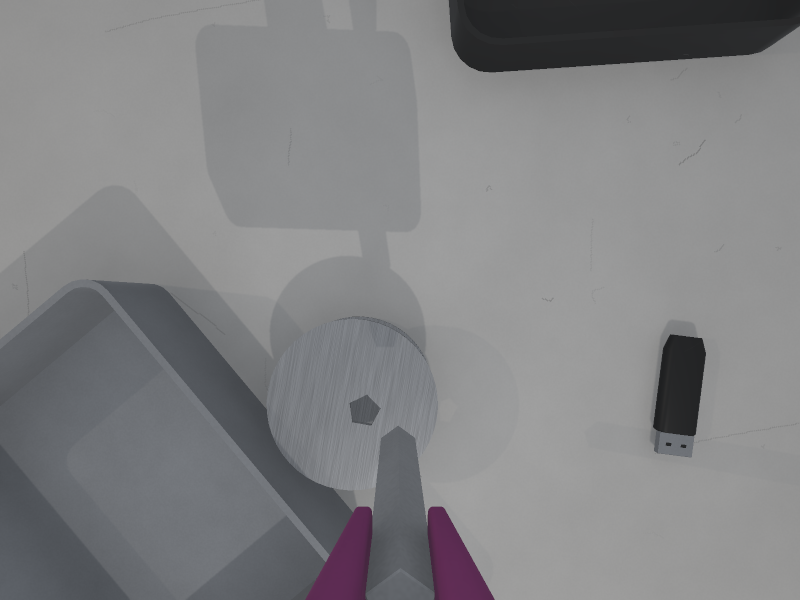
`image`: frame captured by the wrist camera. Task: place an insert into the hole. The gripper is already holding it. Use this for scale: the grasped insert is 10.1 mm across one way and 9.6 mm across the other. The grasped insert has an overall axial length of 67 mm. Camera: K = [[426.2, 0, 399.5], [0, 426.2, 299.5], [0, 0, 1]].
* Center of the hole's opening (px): (364, 410)
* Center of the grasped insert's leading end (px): (398, 443)
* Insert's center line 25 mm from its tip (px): (398, 478)
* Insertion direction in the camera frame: [0.00, 0.00, 1.00]
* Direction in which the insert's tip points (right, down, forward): [-0.01, 0.00, 1.00]
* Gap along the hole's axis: 29 mm
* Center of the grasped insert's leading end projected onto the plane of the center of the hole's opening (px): (398, 416)

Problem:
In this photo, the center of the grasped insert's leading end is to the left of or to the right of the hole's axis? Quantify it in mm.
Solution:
13 mm right

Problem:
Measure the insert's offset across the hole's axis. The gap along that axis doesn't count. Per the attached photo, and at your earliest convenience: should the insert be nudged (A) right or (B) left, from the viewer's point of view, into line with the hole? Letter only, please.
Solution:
B

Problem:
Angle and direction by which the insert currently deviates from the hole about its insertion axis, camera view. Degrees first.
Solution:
10° counterclockwise

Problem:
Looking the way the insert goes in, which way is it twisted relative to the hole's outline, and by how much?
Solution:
Counterclockwise, 10°

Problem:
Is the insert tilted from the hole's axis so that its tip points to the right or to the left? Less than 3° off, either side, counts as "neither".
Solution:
neither

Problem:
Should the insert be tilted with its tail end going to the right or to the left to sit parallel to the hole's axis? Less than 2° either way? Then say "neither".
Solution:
neither
